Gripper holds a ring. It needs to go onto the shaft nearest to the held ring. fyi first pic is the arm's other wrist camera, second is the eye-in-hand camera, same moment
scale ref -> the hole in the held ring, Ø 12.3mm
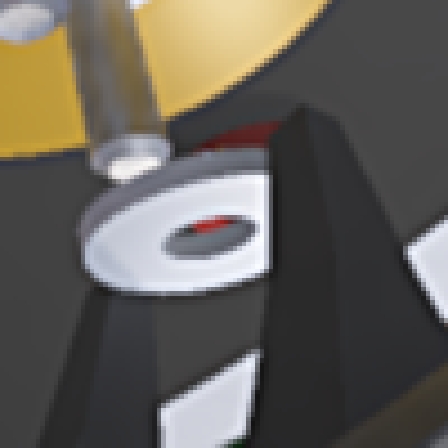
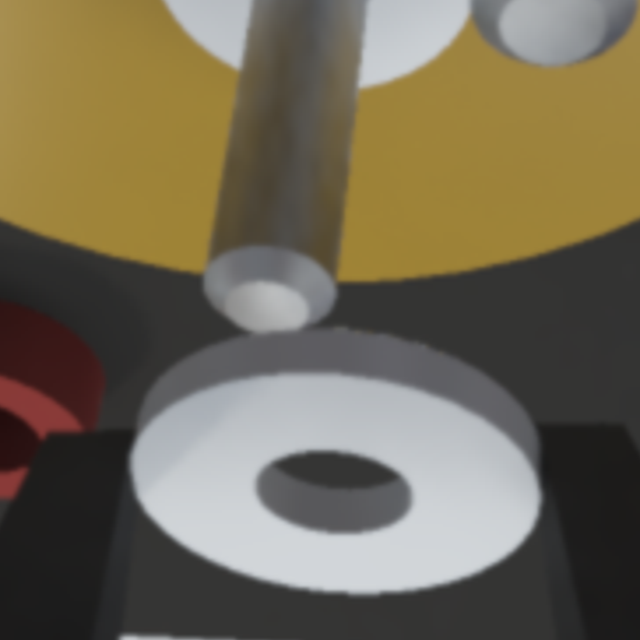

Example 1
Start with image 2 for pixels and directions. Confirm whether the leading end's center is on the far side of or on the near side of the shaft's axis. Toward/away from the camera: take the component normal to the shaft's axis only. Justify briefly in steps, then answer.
Image 2: leading end at [338, 447], shaft at [266, 308]
Image 1: leading end at [202, 212], shaft at [134, 168]
Let g be the gap along the axis, d the offset away from image 2's camera, and s the offset to the right in image 2
s ≈ 7.0 mm
In image 2 it looks 9.9 mm out along the axis: 0.79 g + 0.61 d - 0.02 s = 9.9
In image 1 it looks 7.0 mm across the axis (right is positive): 0.64 d + 0.77 s = 7.0
Solving: g = 10.8 mm, d = 2.5 mm
Answer: Far side
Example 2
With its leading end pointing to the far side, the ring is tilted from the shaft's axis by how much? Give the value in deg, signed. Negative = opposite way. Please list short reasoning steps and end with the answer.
Leading end at [338, 447]
10 mm back along its center line: [327, 560]
If it were straight, that would be at [327, 560]
The difference has a component of 0.0 px to the near side
At about 6.57 px/mm, that's 0.0 / 6.57 = 0.0 mm
Its back end leans asin(0.0 / 10) = 0° that way
Answer: 0
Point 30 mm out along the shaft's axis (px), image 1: [183, 357]
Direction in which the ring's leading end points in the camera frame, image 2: [0.09, -0.81, 0.59]
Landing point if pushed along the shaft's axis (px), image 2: [349, 337]
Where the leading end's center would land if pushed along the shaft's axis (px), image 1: [183, 148]
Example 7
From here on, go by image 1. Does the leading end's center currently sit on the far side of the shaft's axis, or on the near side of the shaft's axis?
Near side
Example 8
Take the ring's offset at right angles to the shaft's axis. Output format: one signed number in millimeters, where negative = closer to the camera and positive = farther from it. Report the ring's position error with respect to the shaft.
-2.4
